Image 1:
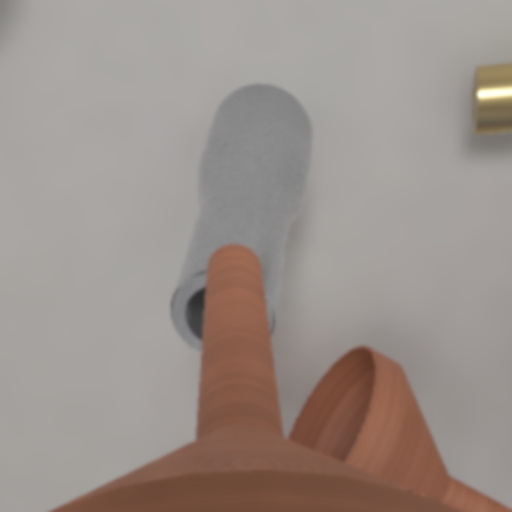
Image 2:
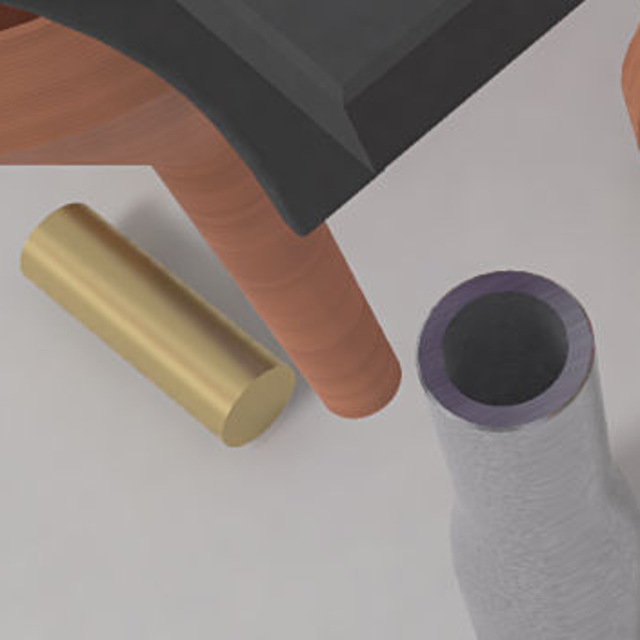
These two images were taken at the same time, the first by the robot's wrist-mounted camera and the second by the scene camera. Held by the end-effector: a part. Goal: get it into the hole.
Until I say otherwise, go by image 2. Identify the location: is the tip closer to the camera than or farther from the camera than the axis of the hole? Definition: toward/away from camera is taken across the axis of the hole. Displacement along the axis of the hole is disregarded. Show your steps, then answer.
Image 2: tip at [360, 380], hole at [504, 347]
Image 1: tip at [234, 269], hole at [222, 317]
Let g be the gap along the axis, d the offset away from image 2's camera, and s the offset to the right in image 2
s ≈ -15.6 mm
In image 2 it looks 0.1 mm out along the axis: 0.46 g + 0.89 d + 0.07 s = 0.1
In image 1 it looks 0.2 mm across the axis (right is positive): 0.97 d - 0.23 s = 0.2
Solving: g = 9.3 mm, d = -3.5 mm
So: closer
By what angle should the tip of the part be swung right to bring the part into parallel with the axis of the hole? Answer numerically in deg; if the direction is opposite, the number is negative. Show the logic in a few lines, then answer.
Tip at [360, 380]
30 mm back along its center line: [264, 226]
If it were straight, that would be at [307, 237]
The difference has a component of 39.2 px left
At about 11.06 px/mm, that's 39.2 / 11.06 = 3.5 mm
Its back end leans asin(3.5 / 30) = 7° that way, so its tip points right
So: -7
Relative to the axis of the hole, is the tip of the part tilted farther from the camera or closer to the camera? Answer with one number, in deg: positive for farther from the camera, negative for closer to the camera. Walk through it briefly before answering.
If it were straight, the part would be seen about 28° from end-on
It's seen about 34° from end-on
Its back end leans 34 - 28 = 6° farther from the camera, so its tip points closer to the camera
So: -6
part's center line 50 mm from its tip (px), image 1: [240, 470]
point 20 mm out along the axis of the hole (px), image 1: [207, 385]
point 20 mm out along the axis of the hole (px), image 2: [484, 258]
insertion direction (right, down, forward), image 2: [0.04, 0.51, 0.86]
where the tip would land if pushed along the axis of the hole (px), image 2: [373, 417]
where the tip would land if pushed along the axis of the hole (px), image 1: [240, 241]
